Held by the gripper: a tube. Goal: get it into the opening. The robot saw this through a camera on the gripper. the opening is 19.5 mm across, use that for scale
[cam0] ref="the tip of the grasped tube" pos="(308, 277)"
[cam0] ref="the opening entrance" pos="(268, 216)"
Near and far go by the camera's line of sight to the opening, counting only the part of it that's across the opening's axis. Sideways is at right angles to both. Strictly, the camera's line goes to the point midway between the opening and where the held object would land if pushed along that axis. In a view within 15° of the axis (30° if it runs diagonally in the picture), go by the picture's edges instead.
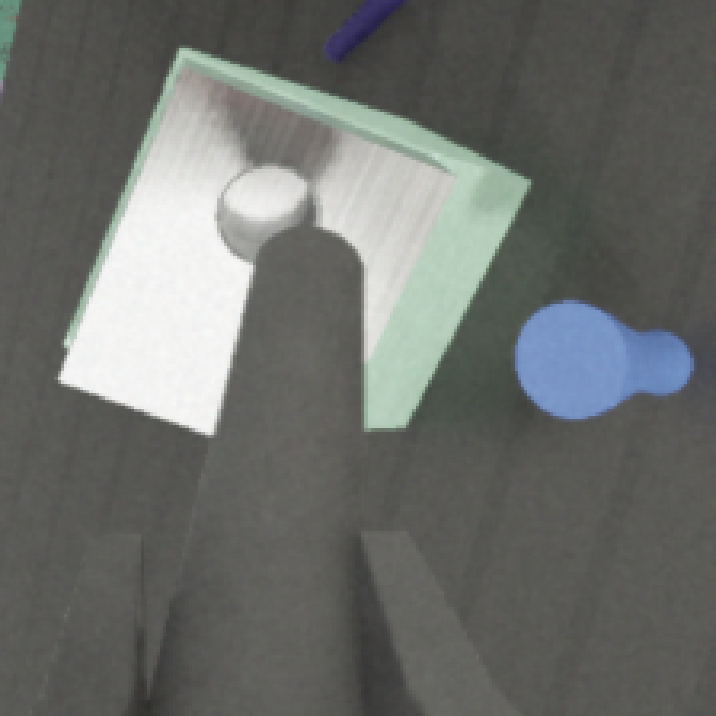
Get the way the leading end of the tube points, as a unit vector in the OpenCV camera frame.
[0.17, -0.43, 0.89]
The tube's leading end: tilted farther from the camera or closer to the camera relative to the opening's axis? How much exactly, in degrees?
Closer, 5°
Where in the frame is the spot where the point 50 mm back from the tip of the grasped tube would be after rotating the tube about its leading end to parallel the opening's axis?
(362, 416)
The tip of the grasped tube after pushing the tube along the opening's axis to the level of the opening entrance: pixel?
(287, 223)
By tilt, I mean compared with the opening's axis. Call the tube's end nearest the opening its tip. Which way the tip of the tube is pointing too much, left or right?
It points too much to the right.
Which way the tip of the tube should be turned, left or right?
It should be turned to the left.
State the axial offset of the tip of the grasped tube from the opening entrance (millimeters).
33 mm
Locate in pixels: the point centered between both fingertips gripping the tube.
(249, 622)
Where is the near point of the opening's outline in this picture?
(252, 172)
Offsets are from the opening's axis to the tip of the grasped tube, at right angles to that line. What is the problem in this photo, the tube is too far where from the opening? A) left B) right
B
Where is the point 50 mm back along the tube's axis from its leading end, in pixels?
(284, 470)
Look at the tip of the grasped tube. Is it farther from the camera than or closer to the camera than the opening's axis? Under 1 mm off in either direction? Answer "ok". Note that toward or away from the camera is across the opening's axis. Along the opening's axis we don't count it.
Farther
